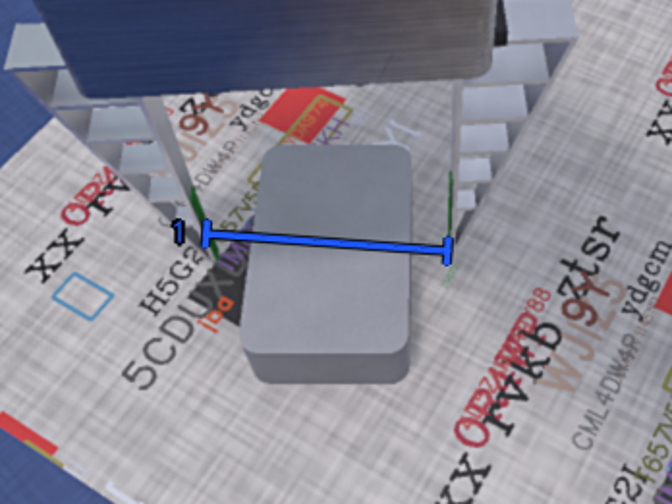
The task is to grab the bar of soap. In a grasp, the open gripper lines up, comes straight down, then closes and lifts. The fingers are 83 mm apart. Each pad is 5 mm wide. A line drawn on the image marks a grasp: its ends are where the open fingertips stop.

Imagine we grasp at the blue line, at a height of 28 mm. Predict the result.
The fingers miss it, and close on air.
